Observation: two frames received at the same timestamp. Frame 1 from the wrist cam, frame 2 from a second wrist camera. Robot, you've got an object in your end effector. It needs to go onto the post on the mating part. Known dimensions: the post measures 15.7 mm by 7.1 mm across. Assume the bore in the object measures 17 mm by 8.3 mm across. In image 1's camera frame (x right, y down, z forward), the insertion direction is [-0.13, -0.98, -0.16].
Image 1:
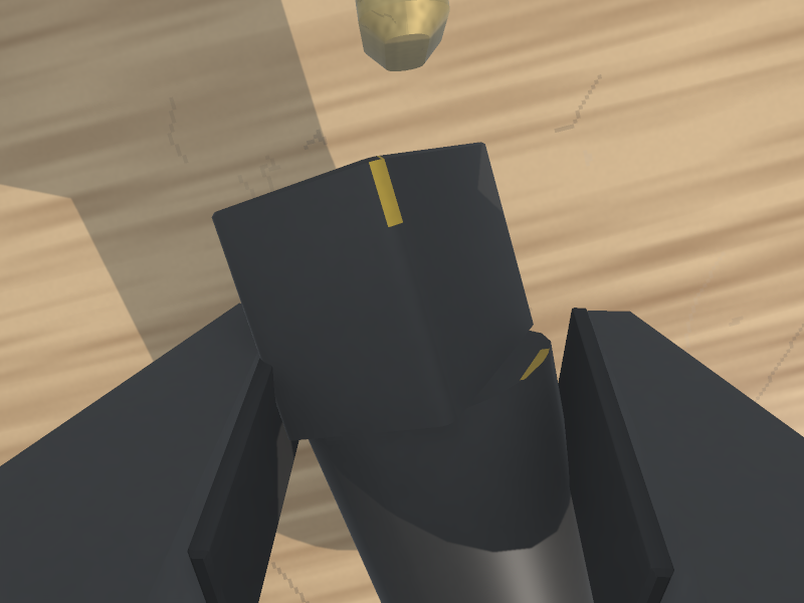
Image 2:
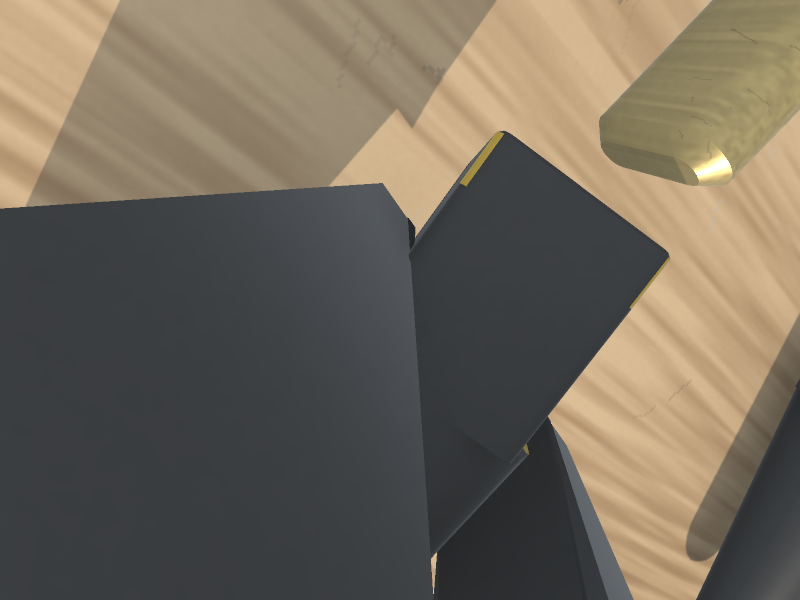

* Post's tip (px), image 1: (406, 54)
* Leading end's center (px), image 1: (363, 173)
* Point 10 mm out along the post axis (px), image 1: (421, 175)
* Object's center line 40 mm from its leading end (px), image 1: (486, 578)
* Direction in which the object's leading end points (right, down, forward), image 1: [-0.29, -0.94, -0.16]
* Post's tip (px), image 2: (645, 162)
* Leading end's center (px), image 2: (551, 200)
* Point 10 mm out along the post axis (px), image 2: (569, 241)
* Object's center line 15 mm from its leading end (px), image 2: (449, 336)
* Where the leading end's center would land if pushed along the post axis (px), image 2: (624, 123)
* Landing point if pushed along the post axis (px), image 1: (347, 61)

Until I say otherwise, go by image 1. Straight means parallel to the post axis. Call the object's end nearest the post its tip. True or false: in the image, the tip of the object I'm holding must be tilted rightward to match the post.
True

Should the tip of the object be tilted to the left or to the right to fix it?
The tip should be tilted to the right.

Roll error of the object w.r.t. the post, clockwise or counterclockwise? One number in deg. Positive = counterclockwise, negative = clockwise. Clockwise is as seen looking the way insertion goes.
27.3

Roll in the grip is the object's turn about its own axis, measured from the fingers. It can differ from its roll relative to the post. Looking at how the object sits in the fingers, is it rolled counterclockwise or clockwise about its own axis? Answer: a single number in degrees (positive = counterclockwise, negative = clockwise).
23.5
